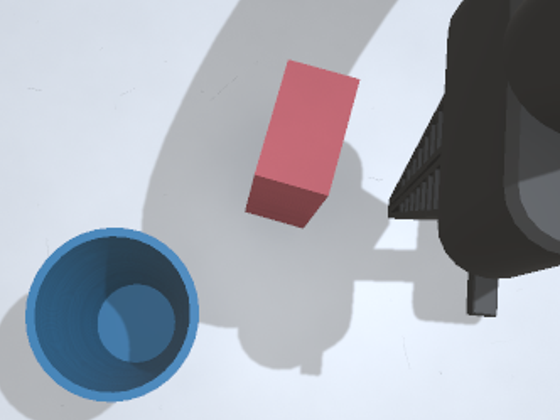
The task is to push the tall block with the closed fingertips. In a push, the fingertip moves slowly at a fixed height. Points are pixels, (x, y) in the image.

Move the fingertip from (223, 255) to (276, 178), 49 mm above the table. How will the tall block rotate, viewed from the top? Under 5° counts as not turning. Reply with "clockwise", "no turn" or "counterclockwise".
no turn
